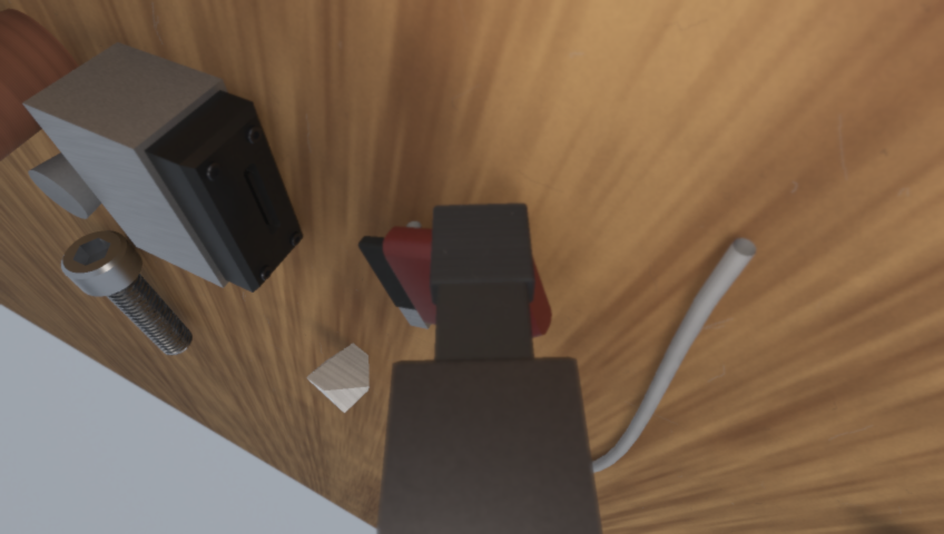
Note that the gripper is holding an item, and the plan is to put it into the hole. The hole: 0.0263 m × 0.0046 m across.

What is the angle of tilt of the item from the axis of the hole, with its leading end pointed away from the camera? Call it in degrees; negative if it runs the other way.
19.1
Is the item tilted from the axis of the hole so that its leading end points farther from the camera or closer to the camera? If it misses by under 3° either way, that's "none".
farther
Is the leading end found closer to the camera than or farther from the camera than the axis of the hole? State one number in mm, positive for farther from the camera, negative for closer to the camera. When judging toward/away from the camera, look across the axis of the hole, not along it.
10
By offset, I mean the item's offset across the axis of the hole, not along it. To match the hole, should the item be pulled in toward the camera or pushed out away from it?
Pulled in
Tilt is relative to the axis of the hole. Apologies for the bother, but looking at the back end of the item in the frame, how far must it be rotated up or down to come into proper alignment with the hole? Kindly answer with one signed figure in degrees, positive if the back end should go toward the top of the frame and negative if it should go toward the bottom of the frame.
-12.2°
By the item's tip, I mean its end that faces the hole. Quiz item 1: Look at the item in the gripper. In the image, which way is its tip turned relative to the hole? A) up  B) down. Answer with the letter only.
B
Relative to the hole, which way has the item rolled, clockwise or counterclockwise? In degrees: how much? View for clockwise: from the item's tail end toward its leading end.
clockwise, 2.0°
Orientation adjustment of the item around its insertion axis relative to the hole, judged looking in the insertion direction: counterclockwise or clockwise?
counterclockwise
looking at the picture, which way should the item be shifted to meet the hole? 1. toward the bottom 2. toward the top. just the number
2
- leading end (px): (381, 272)
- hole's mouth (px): (263, 201)
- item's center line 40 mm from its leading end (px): (505, 289)
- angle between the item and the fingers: 65.5°
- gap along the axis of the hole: 37 mm
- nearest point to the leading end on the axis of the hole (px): (375, 247)
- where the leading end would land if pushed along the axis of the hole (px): (275, 227)
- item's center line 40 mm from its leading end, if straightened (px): (510, 328)
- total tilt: 22.6°
